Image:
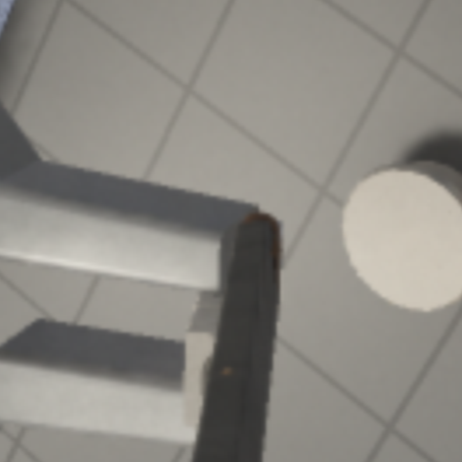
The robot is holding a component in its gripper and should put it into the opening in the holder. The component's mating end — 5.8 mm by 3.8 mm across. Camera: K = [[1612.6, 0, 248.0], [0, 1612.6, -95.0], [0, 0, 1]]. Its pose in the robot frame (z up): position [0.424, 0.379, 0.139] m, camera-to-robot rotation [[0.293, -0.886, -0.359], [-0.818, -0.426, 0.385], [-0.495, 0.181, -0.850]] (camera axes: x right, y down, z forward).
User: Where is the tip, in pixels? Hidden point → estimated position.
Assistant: (261, 239)
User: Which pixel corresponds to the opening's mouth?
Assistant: (223, 382)
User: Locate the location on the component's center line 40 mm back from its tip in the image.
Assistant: (231, 444)
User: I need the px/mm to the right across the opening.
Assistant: 10.3
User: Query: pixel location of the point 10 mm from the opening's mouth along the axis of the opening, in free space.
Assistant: (214, 426)
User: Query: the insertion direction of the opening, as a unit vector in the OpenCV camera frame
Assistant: [0.07, -0.12, 0.99]
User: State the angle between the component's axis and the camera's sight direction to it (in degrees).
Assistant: 21°
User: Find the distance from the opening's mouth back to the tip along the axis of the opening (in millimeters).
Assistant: 1.7 mm
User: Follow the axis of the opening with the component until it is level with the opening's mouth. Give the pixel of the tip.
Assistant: (262, 234)
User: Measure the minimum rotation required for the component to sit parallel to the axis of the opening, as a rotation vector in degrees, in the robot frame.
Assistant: [-1, 2, 1]
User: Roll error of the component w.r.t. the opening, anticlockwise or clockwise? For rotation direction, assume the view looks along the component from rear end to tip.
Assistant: Anticlockwise
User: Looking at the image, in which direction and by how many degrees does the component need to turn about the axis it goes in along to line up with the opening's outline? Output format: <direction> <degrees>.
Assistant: clockwise 8
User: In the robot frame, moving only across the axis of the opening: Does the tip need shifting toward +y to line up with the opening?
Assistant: No
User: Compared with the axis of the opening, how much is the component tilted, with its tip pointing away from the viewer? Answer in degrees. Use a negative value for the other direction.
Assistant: -2
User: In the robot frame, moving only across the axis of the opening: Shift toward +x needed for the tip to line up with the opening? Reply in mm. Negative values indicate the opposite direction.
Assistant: -15.0
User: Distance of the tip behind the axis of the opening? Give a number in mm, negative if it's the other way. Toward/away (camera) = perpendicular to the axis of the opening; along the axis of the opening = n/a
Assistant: -15.4
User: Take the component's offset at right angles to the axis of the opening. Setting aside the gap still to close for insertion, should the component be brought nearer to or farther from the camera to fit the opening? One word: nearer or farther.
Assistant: farther
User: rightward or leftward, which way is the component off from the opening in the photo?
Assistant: rightward
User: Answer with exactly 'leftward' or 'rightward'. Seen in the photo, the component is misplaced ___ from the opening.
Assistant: rightward
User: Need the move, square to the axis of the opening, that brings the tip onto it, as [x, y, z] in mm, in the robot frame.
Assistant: [-15.0, -2.4, 2.8]
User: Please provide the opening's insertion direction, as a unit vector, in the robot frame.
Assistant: [-0.23, 0.37, -0.90]
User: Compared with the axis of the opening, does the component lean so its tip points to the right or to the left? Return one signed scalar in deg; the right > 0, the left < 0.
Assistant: -1
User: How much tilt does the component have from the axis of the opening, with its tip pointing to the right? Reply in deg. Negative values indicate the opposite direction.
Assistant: -1
